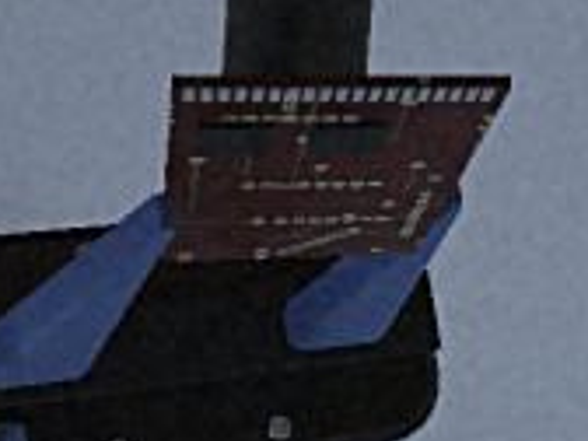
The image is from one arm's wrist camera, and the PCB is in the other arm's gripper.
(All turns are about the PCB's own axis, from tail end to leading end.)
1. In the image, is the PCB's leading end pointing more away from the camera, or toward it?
Toward
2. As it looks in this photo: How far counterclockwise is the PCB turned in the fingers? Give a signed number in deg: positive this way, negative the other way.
-6.2
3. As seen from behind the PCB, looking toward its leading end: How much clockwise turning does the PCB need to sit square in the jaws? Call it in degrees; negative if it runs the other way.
6.2
